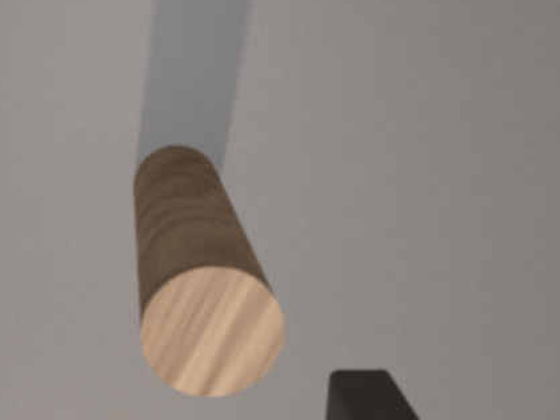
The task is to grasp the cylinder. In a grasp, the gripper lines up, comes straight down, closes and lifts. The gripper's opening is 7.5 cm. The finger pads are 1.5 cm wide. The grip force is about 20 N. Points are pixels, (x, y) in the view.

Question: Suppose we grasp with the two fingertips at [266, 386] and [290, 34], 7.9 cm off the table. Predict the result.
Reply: A finger catches its edge, and pushes it aside.
